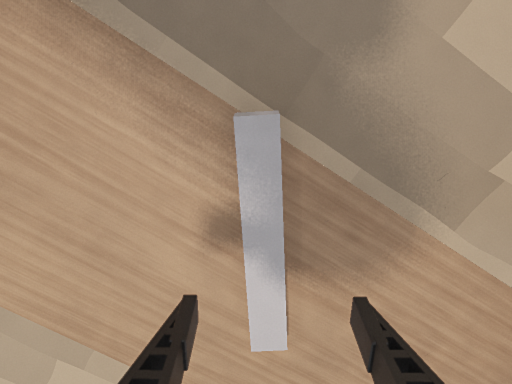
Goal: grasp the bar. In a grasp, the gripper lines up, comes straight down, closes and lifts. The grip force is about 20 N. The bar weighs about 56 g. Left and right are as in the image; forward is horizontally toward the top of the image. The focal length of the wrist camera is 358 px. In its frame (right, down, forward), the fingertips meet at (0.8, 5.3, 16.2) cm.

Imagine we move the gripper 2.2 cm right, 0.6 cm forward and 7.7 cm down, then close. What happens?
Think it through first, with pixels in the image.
Open fingertips: (249, 222) and (355, 224)
Their height above the table: 0.1 cm
Way in: a finger hits the bar at (241, 221).
Answer: A finger hits the bar on the way in.
